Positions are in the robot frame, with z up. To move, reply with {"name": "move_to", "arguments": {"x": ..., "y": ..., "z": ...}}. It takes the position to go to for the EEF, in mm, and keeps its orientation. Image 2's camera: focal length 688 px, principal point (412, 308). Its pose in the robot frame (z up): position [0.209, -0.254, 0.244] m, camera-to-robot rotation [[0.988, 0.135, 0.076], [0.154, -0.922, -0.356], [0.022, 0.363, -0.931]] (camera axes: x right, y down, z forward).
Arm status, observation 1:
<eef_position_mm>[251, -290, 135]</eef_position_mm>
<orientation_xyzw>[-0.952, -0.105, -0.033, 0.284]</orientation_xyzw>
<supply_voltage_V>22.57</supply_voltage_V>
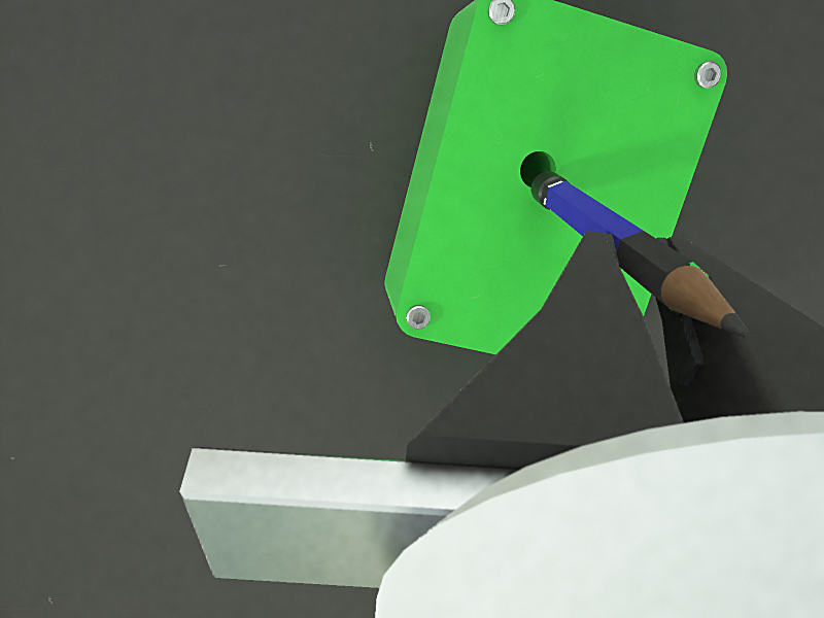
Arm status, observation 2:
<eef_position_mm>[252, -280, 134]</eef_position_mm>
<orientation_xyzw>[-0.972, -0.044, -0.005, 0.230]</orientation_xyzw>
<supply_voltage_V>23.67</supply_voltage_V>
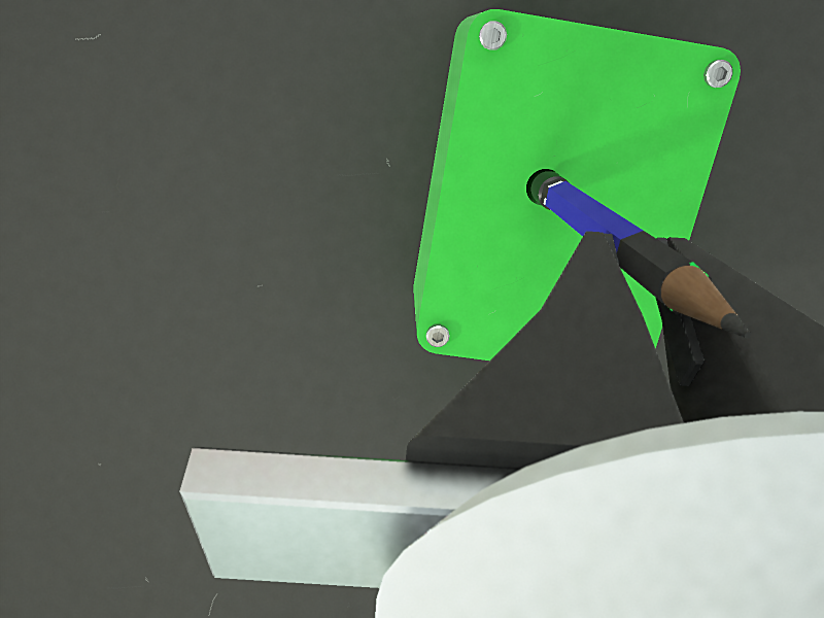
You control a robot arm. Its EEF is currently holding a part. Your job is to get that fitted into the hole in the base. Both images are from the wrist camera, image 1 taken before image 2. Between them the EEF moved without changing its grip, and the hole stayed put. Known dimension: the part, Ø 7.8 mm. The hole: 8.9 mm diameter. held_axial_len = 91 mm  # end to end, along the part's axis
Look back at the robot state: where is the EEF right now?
[252, -280, 134]
